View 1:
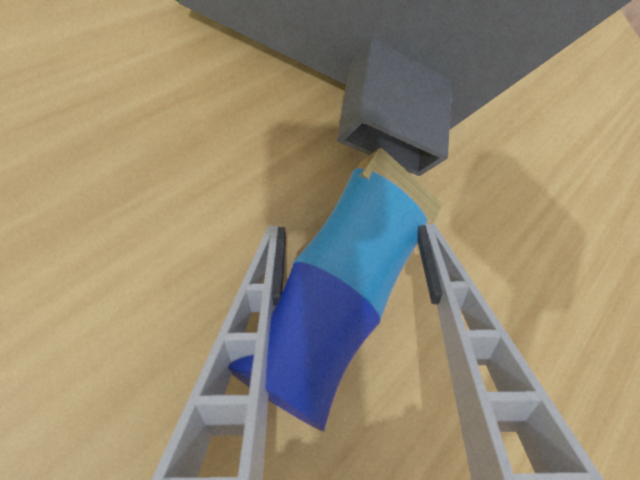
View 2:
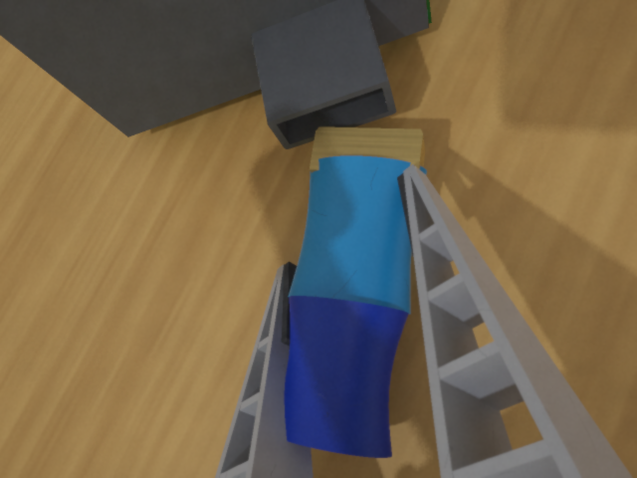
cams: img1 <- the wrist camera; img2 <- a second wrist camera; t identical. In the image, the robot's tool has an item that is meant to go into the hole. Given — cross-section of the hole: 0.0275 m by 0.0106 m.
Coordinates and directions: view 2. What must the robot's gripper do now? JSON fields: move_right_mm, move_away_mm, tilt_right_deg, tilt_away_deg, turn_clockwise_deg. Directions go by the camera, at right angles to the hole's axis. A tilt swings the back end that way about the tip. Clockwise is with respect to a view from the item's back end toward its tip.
{"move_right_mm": -8.2, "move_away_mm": -4.1, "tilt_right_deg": 21, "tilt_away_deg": -5, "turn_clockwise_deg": -1}
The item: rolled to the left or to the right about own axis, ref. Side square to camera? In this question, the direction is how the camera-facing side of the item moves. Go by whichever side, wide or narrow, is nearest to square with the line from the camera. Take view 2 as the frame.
left
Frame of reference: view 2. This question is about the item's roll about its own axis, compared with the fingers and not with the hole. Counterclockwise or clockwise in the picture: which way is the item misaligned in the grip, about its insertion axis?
clockwise
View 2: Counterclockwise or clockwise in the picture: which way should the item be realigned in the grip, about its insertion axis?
counterclockwise
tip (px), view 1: (402, 180)
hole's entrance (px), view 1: (392, 149)
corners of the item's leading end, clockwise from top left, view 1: (364, 159), (381, 147), (441, 202), (421, 210)
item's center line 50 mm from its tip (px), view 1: (325, 313)
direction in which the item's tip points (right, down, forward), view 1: [0.49, -0.77, 0.42]
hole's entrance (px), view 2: (333, 117)
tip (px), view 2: (371, 136)
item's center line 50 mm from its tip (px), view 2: (343, 331)
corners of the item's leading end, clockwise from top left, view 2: (319, 126), (420, 129), (423, 145), (328, 142)
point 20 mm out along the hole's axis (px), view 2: (349, 186)
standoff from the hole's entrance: 5.8 mm
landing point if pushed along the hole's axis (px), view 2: (366, 117)
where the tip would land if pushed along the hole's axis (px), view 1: (404, 165)
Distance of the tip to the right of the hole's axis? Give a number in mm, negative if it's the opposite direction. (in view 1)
4.1
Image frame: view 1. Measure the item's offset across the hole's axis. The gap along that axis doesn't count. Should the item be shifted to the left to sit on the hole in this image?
Yes
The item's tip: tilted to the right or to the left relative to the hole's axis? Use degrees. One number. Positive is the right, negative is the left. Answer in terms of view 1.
20
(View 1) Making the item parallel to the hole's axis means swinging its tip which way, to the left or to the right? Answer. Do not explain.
left
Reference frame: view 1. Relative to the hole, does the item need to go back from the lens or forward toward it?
Forward toward the lens, 8.2 mm.
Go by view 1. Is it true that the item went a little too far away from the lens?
Yes
